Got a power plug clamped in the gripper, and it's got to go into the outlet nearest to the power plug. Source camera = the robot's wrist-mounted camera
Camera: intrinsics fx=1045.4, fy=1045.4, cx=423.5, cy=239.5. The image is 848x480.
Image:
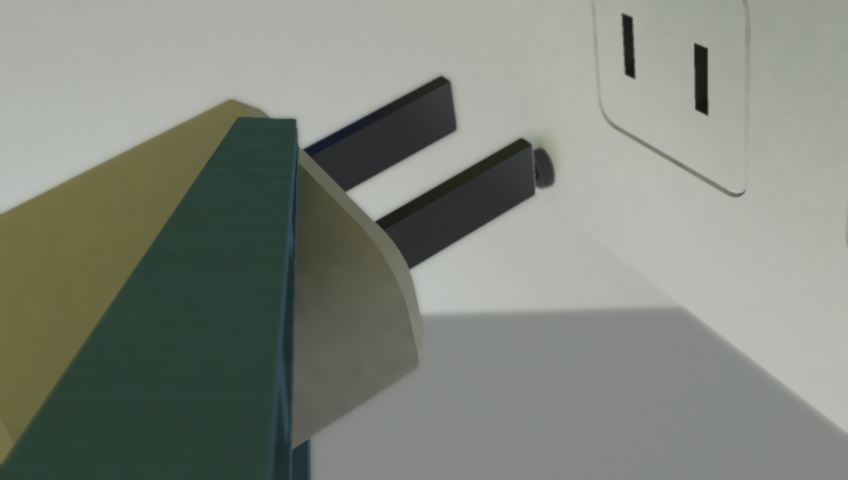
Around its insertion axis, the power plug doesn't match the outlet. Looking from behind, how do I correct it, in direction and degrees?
Counter-clockwise by 15°

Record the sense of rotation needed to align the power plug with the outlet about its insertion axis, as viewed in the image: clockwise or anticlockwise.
anticlockwise

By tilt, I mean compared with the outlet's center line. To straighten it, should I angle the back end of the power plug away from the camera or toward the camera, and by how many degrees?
Away from the camera, 4 degrees

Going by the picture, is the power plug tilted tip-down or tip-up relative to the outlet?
tip-up

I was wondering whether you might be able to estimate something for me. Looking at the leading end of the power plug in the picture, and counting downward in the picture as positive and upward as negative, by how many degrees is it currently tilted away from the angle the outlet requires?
-11°

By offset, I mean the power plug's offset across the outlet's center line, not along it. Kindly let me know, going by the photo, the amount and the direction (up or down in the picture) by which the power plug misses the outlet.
Down, 1.6 mm

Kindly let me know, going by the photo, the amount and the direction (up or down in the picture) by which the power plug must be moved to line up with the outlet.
Up, 1.6 mm

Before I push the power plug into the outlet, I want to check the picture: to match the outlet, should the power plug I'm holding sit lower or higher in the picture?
higher
